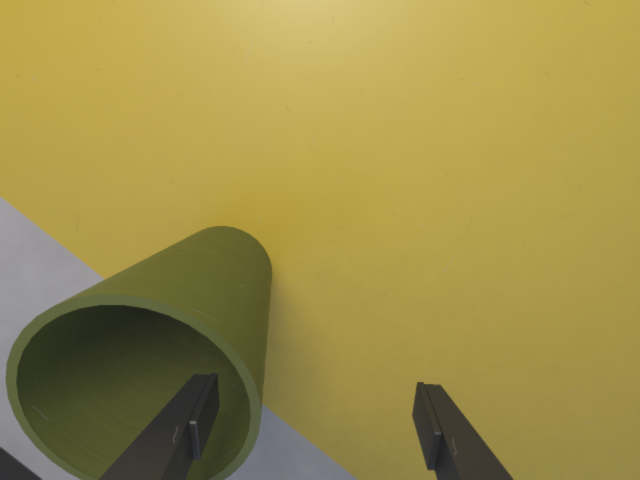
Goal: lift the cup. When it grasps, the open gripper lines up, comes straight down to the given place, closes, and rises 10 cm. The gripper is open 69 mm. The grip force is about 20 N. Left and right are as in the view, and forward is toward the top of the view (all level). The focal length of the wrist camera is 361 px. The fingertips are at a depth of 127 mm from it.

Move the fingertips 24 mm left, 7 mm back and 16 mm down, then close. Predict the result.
It's held firmly, and lifts cleanly.
